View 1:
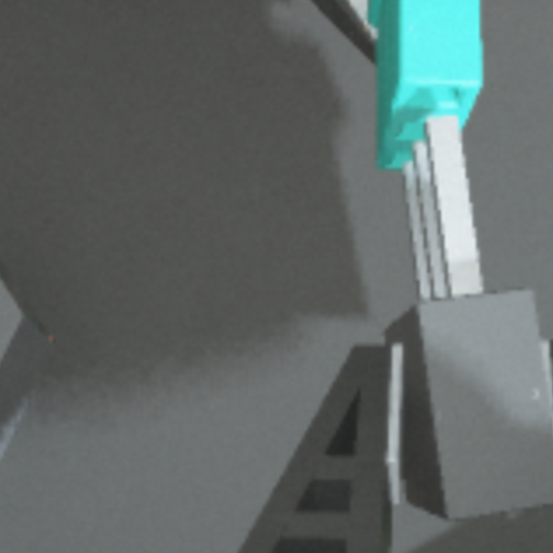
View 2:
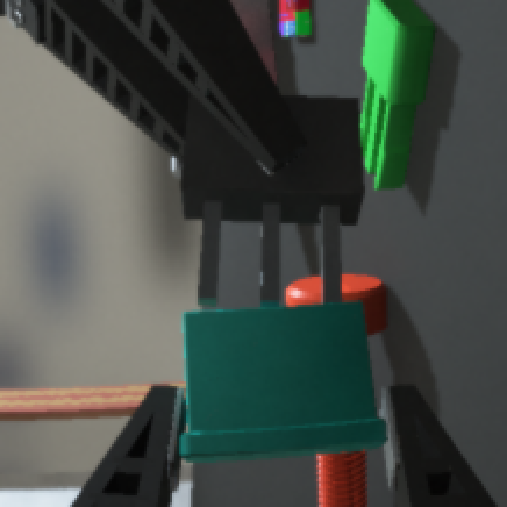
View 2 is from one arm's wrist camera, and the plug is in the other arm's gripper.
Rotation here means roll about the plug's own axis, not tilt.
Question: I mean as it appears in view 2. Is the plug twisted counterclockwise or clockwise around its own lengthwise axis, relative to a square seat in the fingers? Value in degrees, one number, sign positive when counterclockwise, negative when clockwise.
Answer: 10
